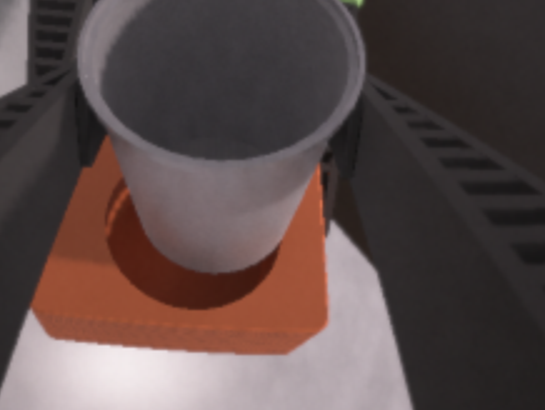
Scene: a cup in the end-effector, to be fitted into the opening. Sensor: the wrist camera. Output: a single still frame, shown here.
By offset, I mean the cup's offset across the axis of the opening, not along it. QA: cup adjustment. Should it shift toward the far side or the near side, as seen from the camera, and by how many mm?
Near side, 7 mm
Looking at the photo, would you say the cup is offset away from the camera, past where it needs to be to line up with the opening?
Yes
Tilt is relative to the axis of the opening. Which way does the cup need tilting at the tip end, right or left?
Left
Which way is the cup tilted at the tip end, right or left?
Right
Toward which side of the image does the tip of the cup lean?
Right
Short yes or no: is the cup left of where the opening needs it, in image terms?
No
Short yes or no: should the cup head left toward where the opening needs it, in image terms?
Yes
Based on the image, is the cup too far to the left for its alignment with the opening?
No
